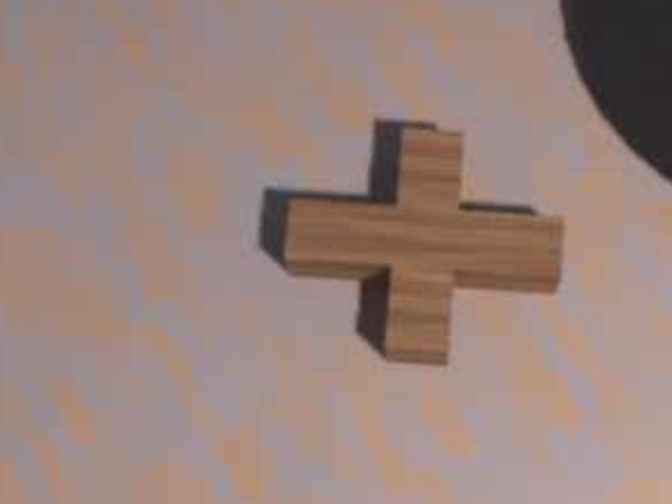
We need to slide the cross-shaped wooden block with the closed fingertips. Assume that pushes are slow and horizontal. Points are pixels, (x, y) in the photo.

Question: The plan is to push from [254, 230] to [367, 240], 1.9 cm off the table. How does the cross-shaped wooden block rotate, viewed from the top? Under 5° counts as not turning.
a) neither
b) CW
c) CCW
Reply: a
